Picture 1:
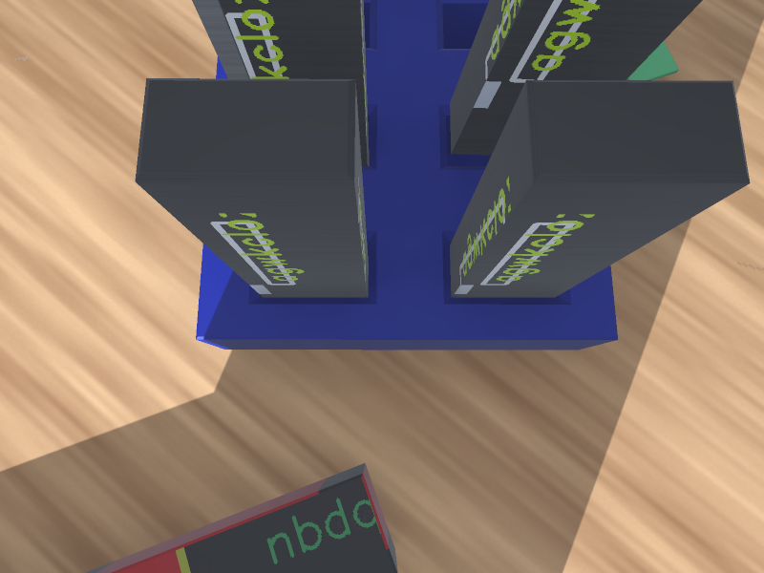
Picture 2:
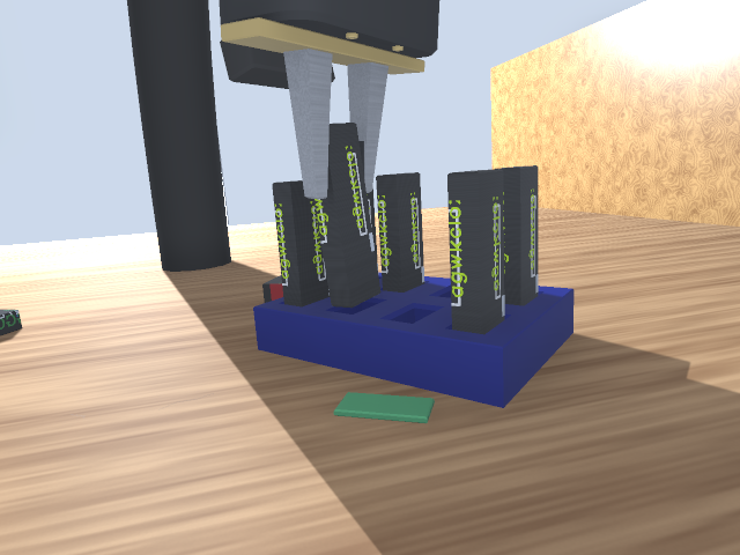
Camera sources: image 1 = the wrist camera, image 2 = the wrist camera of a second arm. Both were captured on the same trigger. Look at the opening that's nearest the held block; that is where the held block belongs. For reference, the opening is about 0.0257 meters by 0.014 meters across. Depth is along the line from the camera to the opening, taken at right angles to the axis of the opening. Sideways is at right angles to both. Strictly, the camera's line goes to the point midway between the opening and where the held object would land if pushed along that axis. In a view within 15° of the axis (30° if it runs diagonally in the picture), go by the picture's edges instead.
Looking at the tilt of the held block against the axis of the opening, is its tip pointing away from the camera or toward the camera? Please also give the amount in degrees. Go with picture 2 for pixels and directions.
Away, 1 degree

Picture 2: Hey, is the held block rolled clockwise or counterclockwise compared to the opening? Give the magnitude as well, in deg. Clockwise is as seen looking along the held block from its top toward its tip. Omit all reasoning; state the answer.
0 degrees

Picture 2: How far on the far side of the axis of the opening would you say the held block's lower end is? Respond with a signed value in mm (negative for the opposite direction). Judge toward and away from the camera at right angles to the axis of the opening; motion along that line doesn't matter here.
0
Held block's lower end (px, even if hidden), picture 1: (499, 131)
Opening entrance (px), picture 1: (498, 136)
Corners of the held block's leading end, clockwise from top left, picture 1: (452, 107), (545, 111), (547, 155), (453, 152)
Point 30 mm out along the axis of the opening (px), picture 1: (533, 60)
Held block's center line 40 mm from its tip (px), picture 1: (568, 24)
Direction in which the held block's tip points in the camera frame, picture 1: [-0.07, 0.16, 0.98]
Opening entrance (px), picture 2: (356, 304)
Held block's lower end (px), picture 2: (356, 300)
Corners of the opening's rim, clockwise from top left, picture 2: (330, 309), (361, 297), (382, 300), (351, 313)
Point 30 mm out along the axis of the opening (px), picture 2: (352, 247)
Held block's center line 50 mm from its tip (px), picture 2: (341, 203)
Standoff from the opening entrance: 2 mm
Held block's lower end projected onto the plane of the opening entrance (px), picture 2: (357, 304)
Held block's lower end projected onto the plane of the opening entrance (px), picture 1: (497, 136)

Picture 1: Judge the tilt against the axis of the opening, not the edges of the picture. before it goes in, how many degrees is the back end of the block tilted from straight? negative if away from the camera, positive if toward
+2°
